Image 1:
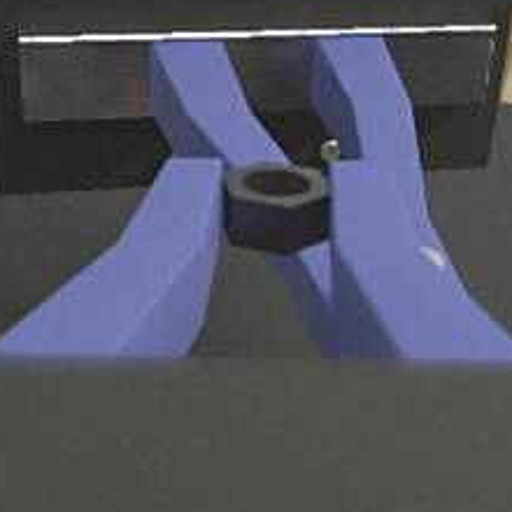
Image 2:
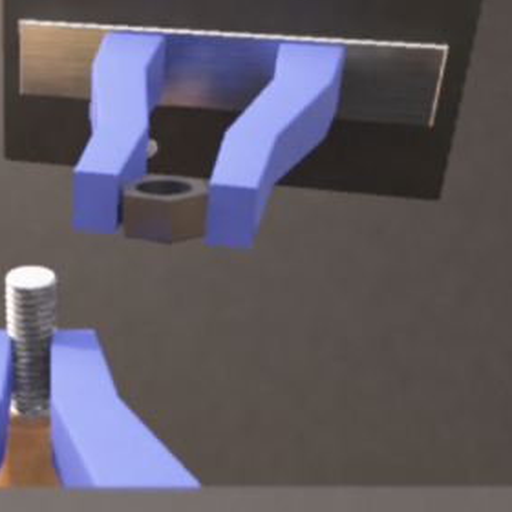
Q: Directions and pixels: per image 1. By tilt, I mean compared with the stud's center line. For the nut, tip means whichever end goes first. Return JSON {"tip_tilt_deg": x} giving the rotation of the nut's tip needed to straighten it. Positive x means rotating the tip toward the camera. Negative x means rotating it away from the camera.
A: {"tip_tilt_deg": 3}
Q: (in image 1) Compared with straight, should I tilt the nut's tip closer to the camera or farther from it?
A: Closer to the camera.
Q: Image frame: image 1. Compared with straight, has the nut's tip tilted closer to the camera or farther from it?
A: Farther from the camera.
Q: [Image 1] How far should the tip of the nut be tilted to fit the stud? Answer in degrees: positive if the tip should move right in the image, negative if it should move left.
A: +2°
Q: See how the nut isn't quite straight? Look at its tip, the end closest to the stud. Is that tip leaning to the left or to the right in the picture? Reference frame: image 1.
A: Left
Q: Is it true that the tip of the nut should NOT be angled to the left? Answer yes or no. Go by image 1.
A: yes
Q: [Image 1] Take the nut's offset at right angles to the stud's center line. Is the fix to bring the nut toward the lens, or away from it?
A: Away from the lens, 9.3 mm.
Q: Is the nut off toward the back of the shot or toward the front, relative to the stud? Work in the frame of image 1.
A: Toward the front
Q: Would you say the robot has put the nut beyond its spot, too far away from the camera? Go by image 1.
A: No
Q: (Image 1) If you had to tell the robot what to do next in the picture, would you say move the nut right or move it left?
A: I'd say move it right.
